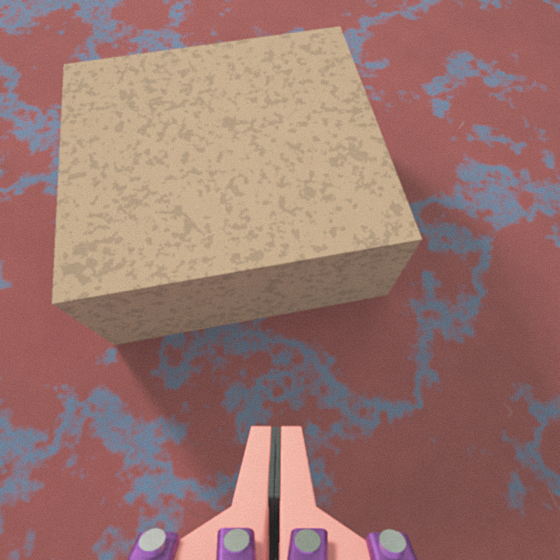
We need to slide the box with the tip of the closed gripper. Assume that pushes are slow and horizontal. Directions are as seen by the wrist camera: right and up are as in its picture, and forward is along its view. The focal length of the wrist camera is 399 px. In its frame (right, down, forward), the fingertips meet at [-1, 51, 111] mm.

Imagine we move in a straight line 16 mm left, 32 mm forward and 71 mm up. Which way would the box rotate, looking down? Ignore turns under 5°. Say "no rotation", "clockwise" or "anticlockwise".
no rotation

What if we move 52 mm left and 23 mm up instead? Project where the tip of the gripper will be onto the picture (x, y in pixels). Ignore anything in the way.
[88, 381]

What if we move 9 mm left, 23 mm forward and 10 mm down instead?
[250, 461]
